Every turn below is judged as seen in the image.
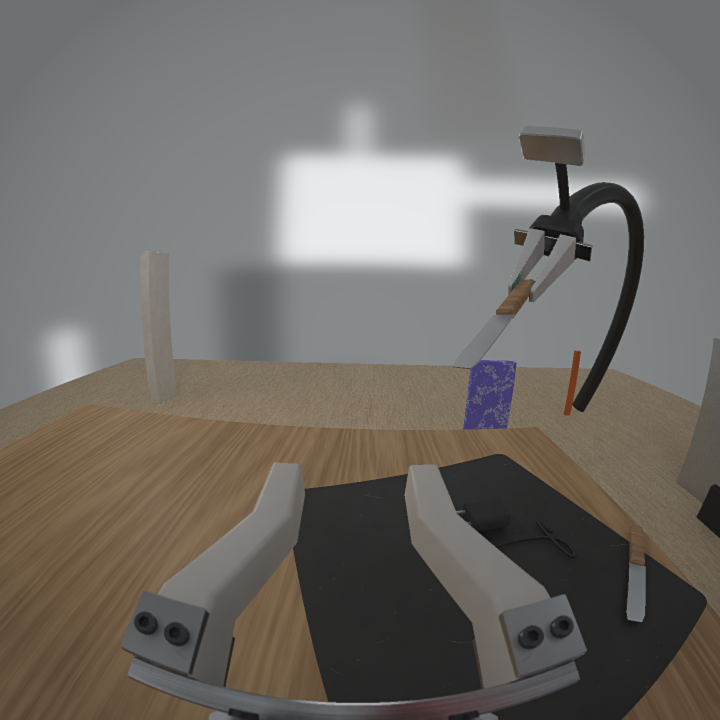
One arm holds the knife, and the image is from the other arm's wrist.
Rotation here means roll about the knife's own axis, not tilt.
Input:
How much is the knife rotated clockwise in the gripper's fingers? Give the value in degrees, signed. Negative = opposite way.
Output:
-19.9
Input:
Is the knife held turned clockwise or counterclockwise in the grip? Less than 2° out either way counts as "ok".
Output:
Counterclockwise
